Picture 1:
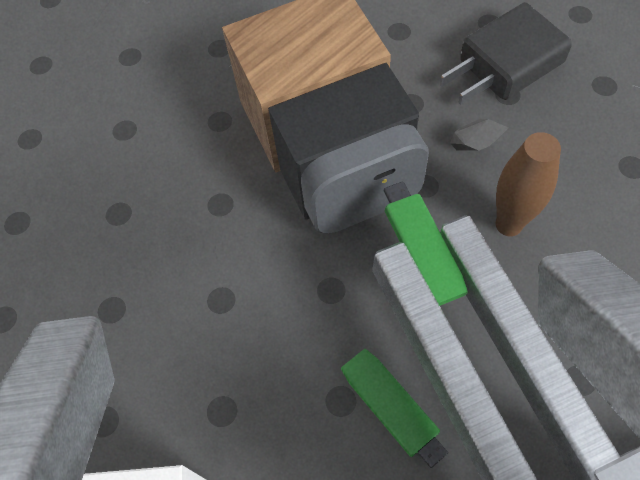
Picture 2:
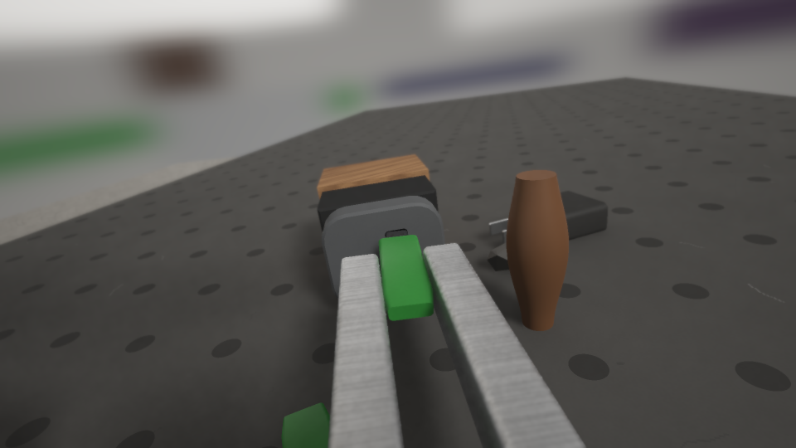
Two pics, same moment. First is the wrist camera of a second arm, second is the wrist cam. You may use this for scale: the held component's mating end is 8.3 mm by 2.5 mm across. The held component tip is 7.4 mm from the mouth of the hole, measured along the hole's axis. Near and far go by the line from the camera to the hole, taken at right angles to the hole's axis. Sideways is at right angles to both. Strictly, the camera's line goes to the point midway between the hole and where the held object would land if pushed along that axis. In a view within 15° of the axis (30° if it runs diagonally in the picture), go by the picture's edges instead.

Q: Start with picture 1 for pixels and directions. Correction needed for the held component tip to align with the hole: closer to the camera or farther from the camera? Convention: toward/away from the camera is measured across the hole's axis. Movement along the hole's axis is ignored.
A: farther
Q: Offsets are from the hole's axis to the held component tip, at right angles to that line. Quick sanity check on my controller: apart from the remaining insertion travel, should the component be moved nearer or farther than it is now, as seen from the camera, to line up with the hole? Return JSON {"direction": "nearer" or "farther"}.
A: {"direction": "farther"}
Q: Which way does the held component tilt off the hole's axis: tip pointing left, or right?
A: right
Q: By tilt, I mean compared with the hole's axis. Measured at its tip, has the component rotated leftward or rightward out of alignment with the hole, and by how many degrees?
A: Rightward, 3°
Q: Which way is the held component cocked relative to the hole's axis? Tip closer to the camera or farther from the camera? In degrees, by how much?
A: closer, 3°
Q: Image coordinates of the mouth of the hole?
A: (384, 174)
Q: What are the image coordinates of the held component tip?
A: (393, 185)
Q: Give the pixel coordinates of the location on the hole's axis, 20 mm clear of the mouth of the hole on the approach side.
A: (409, 217)
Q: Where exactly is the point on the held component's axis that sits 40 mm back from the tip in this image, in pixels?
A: (442, 282)
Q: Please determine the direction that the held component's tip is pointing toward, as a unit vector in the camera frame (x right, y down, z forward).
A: [-0.38, -0.85, 0.37]
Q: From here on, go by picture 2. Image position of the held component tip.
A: (396, 233)
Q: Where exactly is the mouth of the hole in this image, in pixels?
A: (396, 233)
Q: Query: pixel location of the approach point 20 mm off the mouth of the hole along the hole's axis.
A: (402, 255)
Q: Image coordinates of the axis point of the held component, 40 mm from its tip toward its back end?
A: (408, 297)
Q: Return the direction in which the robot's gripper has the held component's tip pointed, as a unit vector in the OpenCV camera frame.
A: [-0.08, -0.41, 0.91]
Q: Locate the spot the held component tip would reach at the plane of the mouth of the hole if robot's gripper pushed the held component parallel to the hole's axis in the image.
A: (394, 226)
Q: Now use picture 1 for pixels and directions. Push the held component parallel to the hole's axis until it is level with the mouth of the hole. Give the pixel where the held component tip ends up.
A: (384, 170)
